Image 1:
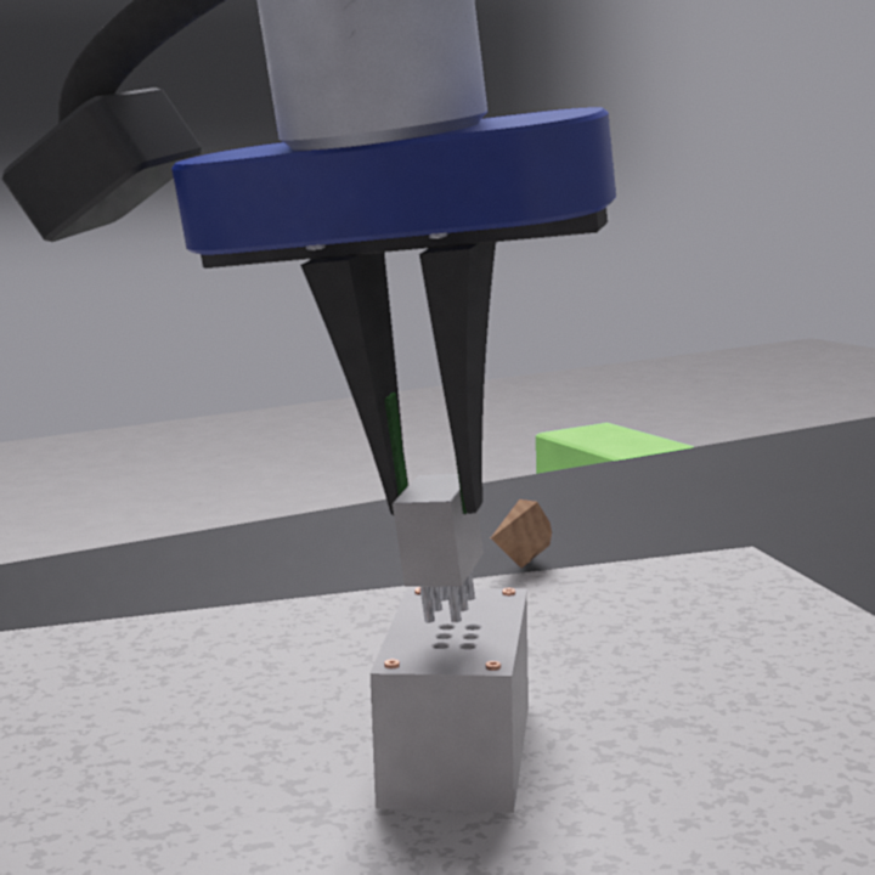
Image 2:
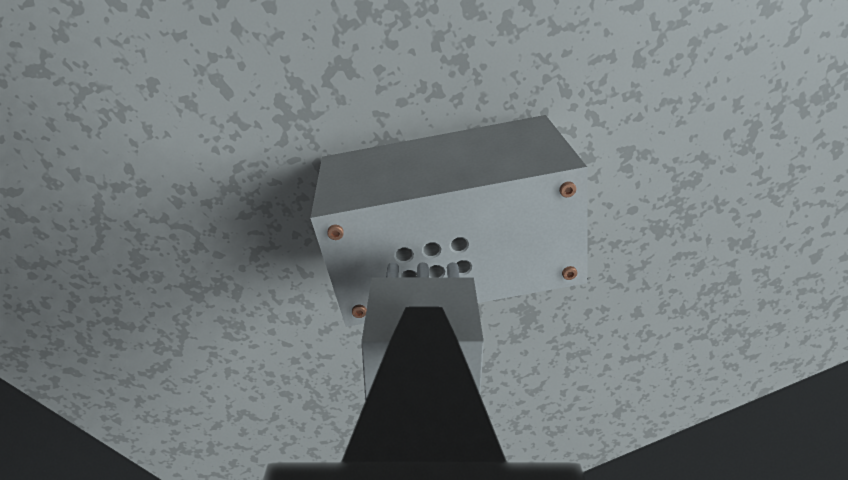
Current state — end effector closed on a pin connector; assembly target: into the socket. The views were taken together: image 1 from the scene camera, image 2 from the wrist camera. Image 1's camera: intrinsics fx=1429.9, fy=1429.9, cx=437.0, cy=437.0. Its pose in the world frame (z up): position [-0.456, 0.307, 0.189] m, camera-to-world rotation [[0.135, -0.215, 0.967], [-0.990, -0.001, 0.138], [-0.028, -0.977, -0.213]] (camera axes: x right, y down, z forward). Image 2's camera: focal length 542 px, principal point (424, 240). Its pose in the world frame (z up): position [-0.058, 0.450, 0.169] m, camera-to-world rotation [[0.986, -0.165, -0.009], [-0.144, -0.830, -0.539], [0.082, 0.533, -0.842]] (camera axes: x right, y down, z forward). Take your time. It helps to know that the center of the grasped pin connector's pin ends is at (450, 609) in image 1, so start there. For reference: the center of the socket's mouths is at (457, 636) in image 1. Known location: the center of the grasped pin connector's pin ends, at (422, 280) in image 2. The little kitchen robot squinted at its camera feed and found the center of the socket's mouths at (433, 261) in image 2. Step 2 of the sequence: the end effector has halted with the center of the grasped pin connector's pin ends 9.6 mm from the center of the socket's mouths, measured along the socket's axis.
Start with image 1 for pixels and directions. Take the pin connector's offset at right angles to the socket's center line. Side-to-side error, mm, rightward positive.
-2 mm
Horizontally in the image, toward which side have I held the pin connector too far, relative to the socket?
The left.
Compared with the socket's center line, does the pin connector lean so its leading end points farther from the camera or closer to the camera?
farther
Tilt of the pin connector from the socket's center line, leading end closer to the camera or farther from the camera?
farther
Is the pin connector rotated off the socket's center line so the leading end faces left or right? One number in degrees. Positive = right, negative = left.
6
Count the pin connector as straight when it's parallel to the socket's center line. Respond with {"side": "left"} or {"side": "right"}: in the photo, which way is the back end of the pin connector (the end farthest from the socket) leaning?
{"side": "left"}
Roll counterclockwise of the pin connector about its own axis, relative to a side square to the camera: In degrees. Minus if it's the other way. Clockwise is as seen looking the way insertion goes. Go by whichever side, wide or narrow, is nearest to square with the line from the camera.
-19
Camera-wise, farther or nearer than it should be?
Nearer
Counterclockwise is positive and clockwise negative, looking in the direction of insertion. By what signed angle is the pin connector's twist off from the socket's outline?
-10°
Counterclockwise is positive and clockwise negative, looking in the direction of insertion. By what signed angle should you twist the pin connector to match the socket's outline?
+10°
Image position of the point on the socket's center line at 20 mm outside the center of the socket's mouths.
(455, 571)
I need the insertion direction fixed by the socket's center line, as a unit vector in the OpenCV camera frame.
[0.03, 0.98, 0.21]
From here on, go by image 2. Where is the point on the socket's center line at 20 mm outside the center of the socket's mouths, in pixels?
(441, 305)
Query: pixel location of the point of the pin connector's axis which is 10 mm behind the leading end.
(422, 300)
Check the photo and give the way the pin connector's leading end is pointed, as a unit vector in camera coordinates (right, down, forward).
[0.00, -0.46, 0.89]
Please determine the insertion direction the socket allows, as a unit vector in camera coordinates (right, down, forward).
[-0.08, -0.53, 0.84]
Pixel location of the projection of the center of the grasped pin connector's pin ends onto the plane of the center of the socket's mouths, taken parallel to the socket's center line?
(420, 260)
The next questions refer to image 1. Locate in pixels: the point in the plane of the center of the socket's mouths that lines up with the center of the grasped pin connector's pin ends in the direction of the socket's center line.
(451, 640)
